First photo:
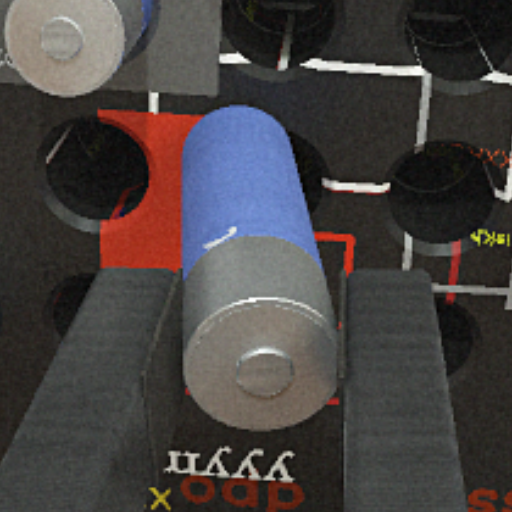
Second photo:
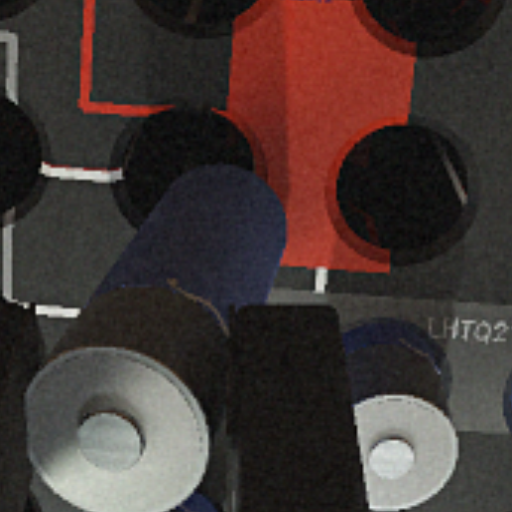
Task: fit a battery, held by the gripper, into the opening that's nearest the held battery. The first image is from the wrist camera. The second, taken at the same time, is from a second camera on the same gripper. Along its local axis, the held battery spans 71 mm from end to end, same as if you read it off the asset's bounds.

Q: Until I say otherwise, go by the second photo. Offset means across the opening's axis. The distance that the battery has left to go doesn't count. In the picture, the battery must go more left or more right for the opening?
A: More left
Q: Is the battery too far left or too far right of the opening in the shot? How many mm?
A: Right, 6.5 mm
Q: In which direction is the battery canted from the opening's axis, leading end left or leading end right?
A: right
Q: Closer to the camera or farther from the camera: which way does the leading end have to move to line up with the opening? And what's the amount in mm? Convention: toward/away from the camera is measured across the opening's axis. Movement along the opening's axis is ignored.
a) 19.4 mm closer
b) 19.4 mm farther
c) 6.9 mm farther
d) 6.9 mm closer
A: d
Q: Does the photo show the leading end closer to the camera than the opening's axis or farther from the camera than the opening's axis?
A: farther
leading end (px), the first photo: (237, 156)
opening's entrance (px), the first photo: (267, 188)
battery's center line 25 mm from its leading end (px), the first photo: (244, 214)
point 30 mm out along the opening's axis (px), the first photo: (257, 258)
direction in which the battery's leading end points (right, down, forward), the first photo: [-0.15, -0.38, 0.91]
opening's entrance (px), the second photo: (187, 174)
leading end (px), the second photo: (222, 227)
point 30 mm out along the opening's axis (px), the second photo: (175, 242)
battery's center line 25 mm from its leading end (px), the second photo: (192, 284)
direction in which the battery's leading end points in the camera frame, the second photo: [0.15, -0.26, 0.95]
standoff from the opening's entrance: 3.0 mm
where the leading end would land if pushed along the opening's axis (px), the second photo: (222, 221)
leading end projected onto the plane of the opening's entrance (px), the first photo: (238, 151)
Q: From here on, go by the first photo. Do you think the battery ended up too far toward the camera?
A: Yes
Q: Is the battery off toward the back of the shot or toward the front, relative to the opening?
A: Toward the front
